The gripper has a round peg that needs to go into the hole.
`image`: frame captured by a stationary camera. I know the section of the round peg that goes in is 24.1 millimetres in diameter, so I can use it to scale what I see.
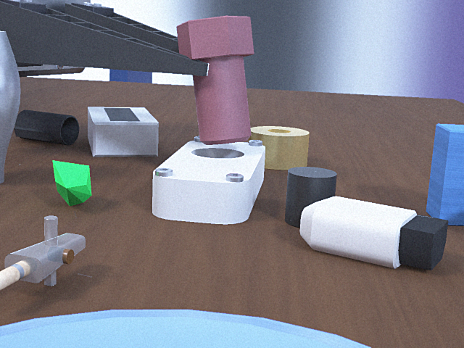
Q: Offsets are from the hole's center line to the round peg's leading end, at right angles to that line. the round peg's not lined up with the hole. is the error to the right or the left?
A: to the right

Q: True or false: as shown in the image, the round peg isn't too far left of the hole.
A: True

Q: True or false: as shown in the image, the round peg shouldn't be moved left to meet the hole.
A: False

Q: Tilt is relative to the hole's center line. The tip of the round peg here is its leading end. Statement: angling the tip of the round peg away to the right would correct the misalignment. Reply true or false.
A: false

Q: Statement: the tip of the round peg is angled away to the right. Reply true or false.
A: true

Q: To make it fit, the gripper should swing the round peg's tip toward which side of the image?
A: Left

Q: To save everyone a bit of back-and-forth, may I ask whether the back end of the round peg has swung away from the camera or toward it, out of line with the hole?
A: Away

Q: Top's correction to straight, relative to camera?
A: 6° toward the camera.

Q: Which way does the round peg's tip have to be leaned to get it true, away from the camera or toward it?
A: Away
